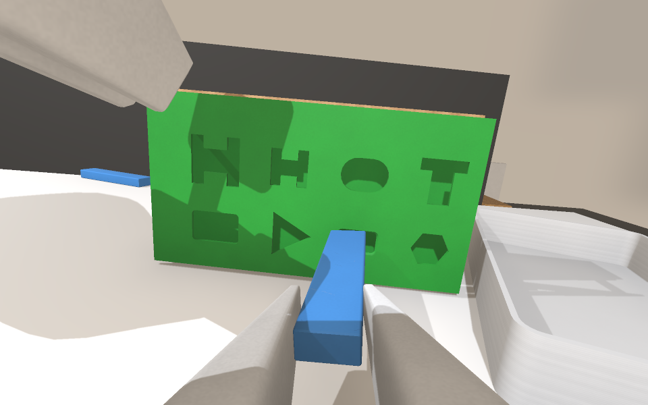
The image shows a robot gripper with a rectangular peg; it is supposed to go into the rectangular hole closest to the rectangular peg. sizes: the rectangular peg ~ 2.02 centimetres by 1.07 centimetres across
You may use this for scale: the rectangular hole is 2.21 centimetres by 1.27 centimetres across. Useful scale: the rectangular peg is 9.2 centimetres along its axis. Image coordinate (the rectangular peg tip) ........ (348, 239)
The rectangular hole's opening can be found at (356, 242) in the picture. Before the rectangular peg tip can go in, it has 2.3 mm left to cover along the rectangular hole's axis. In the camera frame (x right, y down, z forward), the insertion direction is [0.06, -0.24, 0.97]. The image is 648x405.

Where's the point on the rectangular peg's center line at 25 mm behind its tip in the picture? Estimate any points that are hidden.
(344, 256)
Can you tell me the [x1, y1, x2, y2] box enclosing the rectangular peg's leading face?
[331, 230, 364, 247]
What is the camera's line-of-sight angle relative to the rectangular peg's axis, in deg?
20
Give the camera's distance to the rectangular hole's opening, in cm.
18.3 cm
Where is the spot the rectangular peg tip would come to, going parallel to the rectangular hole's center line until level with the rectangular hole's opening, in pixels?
(348, 237)
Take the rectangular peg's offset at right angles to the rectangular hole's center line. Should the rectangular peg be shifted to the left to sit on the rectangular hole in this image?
No
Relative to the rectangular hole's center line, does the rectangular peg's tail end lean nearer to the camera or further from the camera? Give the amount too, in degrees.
1° nearer
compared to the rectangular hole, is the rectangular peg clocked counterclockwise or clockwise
counterclockwise
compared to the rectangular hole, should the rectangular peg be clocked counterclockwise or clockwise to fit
clockwise
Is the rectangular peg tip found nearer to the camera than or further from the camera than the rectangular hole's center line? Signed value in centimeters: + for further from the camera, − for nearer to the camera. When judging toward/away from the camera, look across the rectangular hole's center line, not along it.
-0.30
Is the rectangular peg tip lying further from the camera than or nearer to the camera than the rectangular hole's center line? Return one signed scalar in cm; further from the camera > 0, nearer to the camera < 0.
-0.30
